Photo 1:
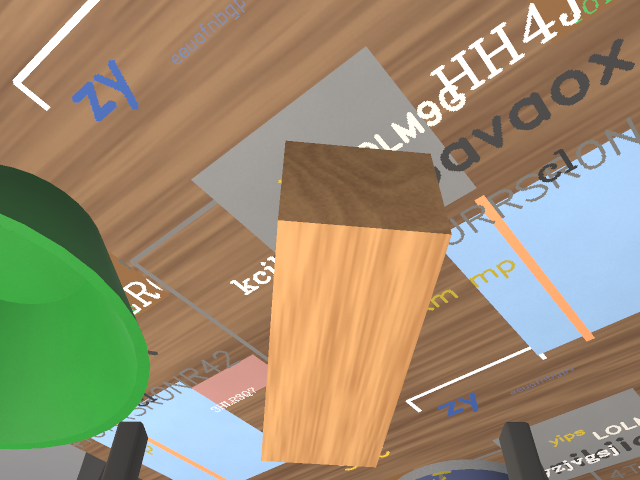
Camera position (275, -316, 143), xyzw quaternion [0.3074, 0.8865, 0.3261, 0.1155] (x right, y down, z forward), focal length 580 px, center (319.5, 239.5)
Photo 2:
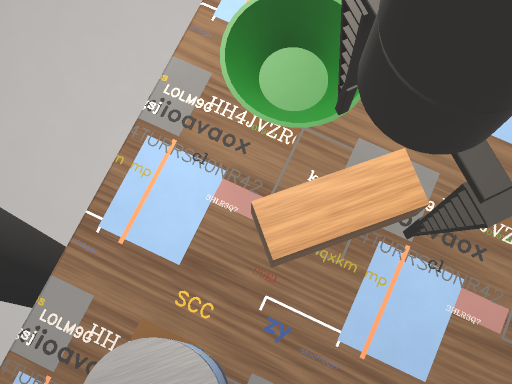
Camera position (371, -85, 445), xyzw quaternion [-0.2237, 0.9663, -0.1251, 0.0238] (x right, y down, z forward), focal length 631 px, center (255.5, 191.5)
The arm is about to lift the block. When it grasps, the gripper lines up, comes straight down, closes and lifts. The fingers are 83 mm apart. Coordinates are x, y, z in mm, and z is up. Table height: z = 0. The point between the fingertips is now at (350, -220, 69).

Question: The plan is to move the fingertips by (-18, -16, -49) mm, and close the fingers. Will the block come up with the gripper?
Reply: Yes
